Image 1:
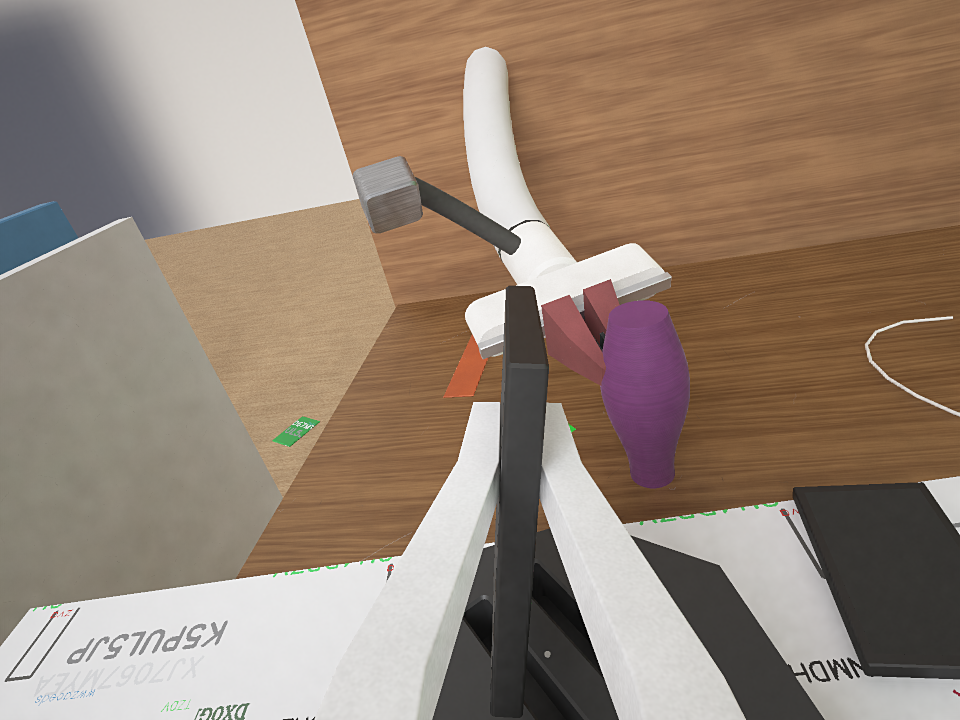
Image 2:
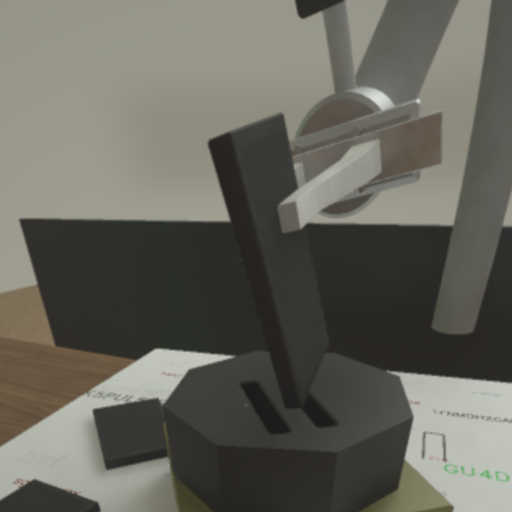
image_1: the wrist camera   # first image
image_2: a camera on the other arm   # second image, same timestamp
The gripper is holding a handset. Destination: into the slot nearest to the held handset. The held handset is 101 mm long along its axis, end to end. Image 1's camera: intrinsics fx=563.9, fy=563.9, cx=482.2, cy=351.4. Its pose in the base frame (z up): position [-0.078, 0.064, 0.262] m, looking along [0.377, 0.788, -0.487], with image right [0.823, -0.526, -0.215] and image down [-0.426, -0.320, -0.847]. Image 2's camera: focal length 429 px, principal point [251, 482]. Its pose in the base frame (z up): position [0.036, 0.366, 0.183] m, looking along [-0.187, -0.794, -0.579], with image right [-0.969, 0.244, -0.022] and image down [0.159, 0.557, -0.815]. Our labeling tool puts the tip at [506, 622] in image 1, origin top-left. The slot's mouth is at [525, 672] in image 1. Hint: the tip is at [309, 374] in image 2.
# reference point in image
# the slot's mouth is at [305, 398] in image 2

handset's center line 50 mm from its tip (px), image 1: [513, 488]
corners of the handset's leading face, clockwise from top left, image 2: [315, 346], [328, 344], [301, 407], [286, 409]
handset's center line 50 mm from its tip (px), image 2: [284, 270]
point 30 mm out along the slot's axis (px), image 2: [308, 342]
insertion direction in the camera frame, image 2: [0.02, 0.81, 0.58]
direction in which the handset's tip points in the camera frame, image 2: [0.30, 0.74, 0.61]
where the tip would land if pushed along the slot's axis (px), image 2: [307, 404]
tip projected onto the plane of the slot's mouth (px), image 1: [515, 653]

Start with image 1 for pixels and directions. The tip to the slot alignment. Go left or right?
right

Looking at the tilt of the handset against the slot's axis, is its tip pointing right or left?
left

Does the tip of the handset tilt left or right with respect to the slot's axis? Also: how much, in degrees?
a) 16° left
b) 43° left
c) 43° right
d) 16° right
a

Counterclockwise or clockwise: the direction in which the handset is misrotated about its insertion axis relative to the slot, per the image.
clockwise

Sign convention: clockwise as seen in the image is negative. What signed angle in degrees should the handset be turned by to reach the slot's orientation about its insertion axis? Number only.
34

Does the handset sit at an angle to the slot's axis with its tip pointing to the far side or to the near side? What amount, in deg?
near side, 5°

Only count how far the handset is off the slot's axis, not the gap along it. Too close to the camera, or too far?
Too far.

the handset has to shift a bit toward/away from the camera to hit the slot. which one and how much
toward, 7 mm

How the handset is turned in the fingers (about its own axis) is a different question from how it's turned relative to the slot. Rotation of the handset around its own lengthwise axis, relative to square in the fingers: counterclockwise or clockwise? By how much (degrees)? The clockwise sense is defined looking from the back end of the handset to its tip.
0°

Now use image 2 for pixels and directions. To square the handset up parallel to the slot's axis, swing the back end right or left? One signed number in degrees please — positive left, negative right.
-15
